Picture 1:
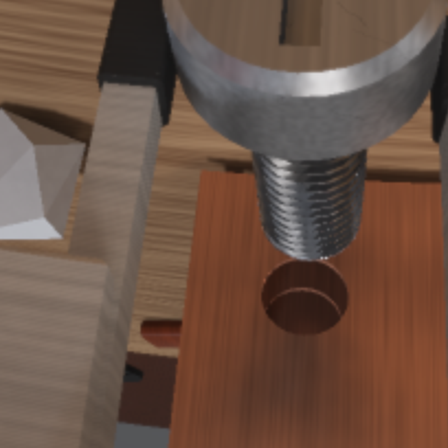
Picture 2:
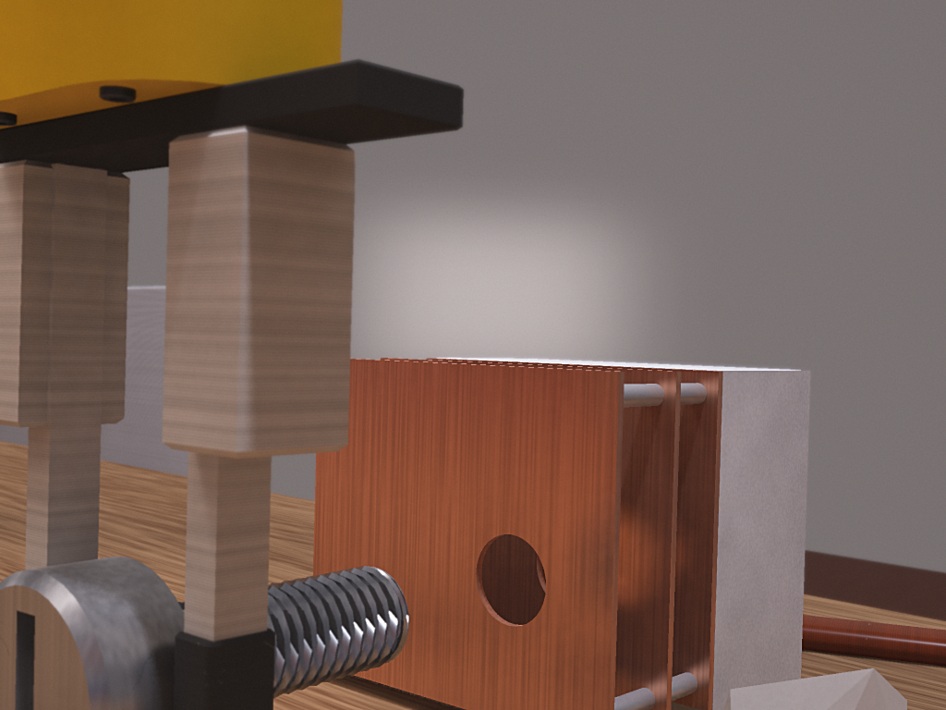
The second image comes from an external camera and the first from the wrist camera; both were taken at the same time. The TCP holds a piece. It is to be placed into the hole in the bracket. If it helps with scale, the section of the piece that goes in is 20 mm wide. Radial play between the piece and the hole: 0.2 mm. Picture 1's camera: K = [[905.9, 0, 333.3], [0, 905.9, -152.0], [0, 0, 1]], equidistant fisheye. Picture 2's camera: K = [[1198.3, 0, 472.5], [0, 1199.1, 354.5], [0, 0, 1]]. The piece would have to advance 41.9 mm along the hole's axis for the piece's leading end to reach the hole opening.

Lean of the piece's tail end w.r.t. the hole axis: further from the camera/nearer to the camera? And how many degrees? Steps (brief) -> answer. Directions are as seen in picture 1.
If it were straight, the piece would be seen about 25° from end-on
It's seen about 25° from end-on
Its tail end leans 25 - 25 = 0°
Answer: 0°
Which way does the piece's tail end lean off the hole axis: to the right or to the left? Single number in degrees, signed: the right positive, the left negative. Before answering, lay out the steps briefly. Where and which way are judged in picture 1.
Leading end at [311, 217]
50 mm back along its center line: [307, 76]
If it were straight, that would be at [324, 78]
The difference has a component of 17.1 px to the left
At about 6.65 px/mm, that's 17.1 / 6.65 = 2.6 mm
Its tail end leans asin(2.6 / 50) = 3° that way, so its leading end points to the right
Answer: -3
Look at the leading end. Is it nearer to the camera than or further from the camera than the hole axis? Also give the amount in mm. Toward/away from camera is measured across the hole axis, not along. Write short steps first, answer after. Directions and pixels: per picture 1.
Picture 1: leading end at [311, 217], hole at [305, 295]
Picture 2: leading end at [374, 614], hole at [510, 580]
Let g be the gap along the axis, d the offset away from picture 1's camera, and s the offset to the right in picture 1
s ≈ -0.3 mm
In picture 1 it looks 15.6 mm out along the axis: 0.34 g + 0.94 d = 15.6
In picture 2 it looks 27.6 mm out along the axis: 0.65 g + 0.26 d + 0.71 s = 27.6
Solving: g = 42.3 mm, d = 1.3 mm
Answer: Further, 1.3 mm
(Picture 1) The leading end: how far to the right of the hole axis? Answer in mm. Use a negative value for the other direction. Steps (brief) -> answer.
Leading end at [311, 217], hole at [305, 295]
Gap along the axis ≈ 41.9 mm
Pushed straight in, it lands at [304, 290]
Its miss has a component of 1.2 px to the left
Scale that way ≈ 4.29 px/mm
Offset = 1.2 / 4.29 = 0.3 mm
Answer: -0.3
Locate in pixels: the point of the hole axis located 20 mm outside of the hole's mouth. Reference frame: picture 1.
[308, 264]
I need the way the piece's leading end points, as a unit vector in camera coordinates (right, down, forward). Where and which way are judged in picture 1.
[-0.01, 0.75, 0.66]
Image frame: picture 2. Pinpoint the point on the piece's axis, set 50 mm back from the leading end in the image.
[166, 665]
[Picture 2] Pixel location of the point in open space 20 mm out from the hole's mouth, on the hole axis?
[449, 592]
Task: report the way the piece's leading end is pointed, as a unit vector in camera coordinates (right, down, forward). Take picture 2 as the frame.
[0.63, 0.00, 0.78]
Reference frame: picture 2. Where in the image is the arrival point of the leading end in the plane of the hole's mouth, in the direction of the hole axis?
[510, 585]
